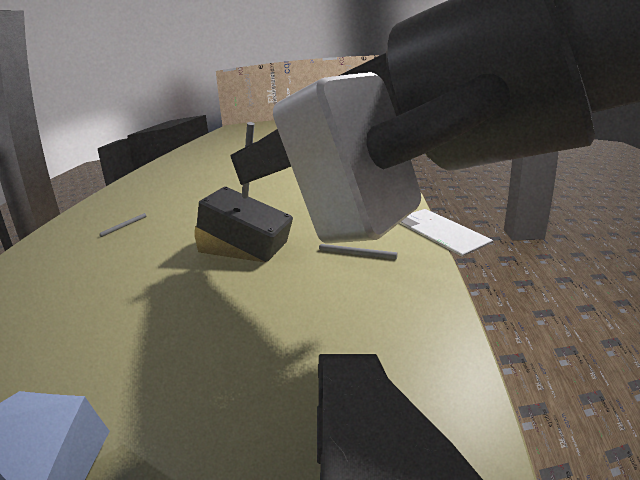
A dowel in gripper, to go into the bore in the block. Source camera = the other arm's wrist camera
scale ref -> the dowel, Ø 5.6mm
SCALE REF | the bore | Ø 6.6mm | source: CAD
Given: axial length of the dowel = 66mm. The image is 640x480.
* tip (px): (244, 197)
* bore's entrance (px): (236, 210)
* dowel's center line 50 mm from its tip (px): (249, 143)
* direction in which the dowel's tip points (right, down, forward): [-0.17, 0.77, 0.61]
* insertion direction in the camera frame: [-0.26, 0.81, 0.52]
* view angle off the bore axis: 59 degrees
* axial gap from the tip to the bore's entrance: 10.6 mm
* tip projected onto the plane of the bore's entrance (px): (242, 208)
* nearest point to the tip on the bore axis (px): (238, 199)
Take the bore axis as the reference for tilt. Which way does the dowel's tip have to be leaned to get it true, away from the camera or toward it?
Toward
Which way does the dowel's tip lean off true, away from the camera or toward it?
Away
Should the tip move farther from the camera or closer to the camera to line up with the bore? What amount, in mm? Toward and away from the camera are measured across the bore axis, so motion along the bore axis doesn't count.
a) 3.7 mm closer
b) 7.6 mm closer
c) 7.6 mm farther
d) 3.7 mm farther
a
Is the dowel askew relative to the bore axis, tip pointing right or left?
right
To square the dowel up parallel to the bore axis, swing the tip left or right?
left
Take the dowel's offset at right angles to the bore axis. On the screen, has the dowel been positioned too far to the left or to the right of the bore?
It has been positioned too far to the right.
